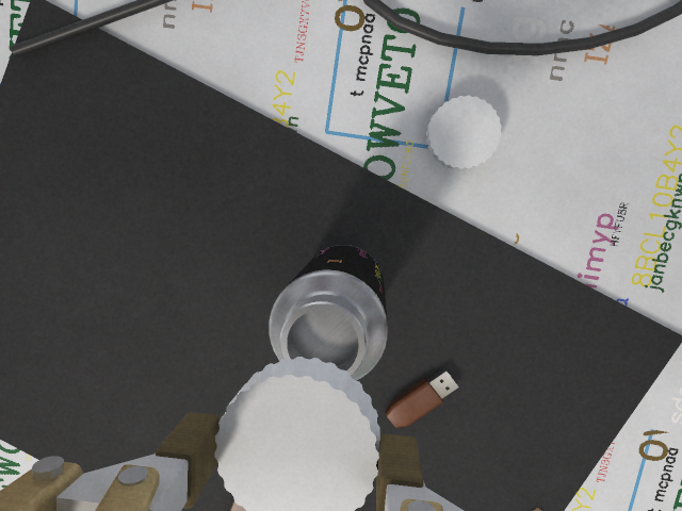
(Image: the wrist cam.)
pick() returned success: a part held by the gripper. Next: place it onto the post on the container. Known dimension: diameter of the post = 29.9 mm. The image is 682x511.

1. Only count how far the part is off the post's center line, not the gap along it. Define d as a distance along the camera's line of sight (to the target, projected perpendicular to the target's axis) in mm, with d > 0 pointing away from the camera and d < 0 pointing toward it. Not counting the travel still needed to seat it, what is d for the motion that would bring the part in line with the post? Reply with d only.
-4

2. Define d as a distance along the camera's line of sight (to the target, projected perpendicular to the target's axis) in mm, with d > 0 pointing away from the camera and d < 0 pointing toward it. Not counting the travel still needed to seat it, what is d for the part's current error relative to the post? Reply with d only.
4

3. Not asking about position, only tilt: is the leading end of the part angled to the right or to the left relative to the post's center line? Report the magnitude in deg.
Right, 2 degrees

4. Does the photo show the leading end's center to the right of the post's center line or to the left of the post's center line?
Right

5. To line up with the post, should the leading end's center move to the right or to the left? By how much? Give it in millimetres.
Left, 3 mm

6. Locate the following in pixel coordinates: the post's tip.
(322, 344)

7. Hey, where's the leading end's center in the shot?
(304, 429)

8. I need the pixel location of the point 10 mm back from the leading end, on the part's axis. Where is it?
(296, 452)

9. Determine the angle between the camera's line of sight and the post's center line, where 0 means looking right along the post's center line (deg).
21 degrees

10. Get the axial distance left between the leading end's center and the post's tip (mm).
45 mm

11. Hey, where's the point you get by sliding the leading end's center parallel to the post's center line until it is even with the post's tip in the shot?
(325, 358)

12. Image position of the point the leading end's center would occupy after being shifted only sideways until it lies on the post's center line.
(299, 410)

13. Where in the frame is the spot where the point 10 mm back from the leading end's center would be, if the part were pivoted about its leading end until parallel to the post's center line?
(297, 453)
